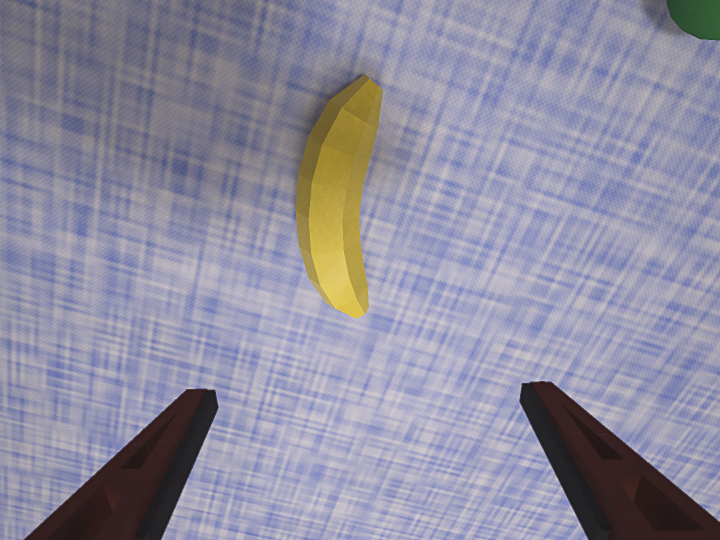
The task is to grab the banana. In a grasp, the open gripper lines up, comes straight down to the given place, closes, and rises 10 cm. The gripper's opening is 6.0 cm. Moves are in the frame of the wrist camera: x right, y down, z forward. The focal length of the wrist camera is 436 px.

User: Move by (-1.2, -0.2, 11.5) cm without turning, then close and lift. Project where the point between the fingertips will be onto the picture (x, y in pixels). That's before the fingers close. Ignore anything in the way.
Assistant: (337, 319)

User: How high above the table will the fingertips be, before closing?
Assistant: 1.1 cm

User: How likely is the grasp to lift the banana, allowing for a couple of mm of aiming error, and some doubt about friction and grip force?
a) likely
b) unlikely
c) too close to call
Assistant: b

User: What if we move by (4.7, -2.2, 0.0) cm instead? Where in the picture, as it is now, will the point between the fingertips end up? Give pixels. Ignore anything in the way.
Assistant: (604, 286)

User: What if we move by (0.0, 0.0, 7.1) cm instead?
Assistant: (364, 338)
